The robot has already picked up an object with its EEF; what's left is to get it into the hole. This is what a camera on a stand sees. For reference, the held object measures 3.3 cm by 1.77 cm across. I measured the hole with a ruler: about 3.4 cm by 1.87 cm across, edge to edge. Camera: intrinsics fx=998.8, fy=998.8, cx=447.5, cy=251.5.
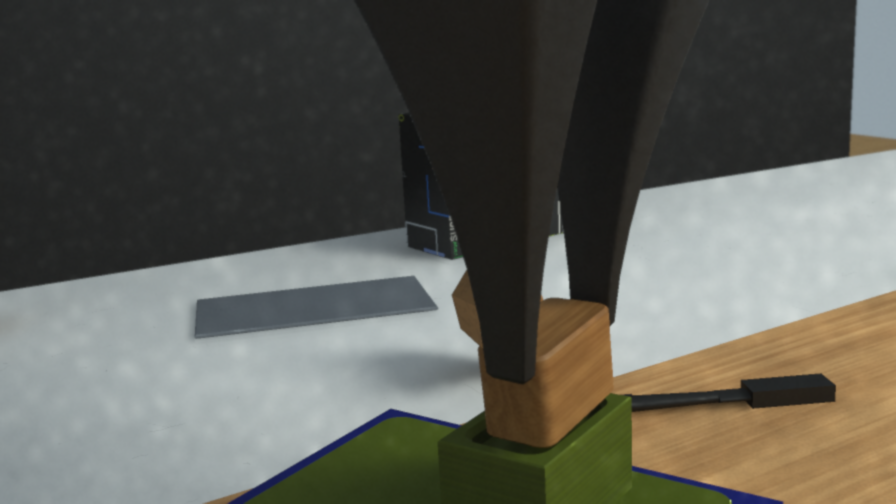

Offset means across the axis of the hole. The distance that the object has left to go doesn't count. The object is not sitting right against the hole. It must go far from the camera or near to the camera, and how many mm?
Far from the camera, by 1.7 mm.
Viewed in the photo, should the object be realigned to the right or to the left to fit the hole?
Left
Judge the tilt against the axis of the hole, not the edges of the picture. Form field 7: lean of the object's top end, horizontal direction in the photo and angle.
Left, 3°
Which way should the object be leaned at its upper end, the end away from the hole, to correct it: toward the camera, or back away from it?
Back away from it
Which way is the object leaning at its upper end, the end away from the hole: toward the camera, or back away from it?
Toward the camera
